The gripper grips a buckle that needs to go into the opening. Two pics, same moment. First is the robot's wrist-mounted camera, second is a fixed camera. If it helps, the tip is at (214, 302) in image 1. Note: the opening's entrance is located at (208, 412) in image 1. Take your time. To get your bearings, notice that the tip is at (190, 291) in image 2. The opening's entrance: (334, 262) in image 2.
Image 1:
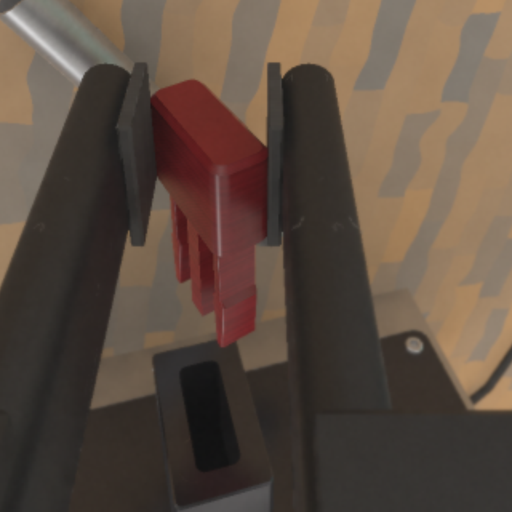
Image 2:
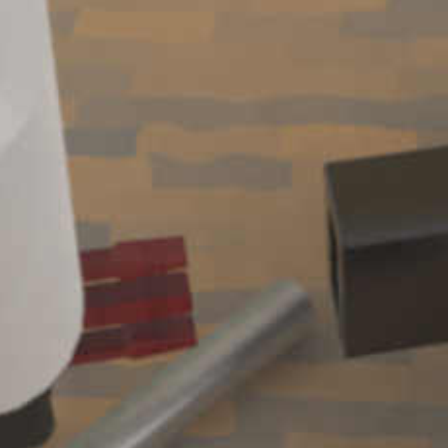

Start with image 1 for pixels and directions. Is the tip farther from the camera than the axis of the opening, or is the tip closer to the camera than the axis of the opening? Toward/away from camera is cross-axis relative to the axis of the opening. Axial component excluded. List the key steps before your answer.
Image 1: tip at (214, 302), opening at (208, 412)
Image 2: tip at (190, 291), opening at (334, 262)
Let g be the gap along the axis, d the offset away from image 1's camera, and s the offset to the right in image 1
s ≈ 2.2 mm
In image 1 it looks 17.4 mm out along the axis: 0.52 g + 0.85 d - 0.01 s = 17.4
In image 2 it looks 24.0 mm out along the axis: 1.0 g + 0.08 d + 0.04 s = 24.0
Solving: g = 23.4 mm, d = 6.2 mm
So: Farther

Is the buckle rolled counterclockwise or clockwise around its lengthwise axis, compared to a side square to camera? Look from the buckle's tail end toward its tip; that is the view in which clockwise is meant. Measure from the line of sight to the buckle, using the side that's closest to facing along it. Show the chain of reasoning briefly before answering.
Across its tip, its midline runs from (197, 310) to (230, 294)
Square to the camera, that would run from (195, 303) to (232, 300)
So it's rolled about 27° counterclockwise
So: Counterclockwise

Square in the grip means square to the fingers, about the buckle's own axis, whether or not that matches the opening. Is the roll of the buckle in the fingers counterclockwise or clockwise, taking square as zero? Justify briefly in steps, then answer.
Across its tip, its midline runs from (197, 310) to (230, 294)
Square in the fingers, that would run from (195, 302) to (232, 302)
So it's rolled about 32° counterclockwise
So: Counterclockwise

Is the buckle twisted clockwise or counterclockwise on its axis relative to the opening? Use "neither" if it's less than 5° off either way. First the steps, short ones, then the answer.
Across its tip, its midline runs from (197, 310) to (230, 294)
Matched to the opening, that would run from (195, 306) to (232, 298)
So it's rolled about 17° counterclockwise
So: Counterclockwise

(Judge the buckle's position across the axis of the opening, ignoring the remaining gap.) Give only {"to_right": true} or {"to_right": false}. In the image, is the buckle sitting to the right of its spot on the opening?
{"to_right": true}
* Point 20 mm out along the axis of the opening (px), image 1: (204, 345)
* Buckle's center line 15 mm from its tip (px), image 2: (99, 305)
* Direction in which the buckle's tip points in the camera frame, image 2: [0.98, -0.13, 0.15]
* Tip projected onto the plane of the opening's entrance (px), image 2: (331, 269)
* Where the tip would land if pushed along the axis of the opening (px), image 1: (217, 381)

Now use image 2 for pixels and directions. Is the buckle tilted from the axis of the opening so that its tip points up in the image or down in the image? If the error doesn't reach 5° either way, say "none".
none
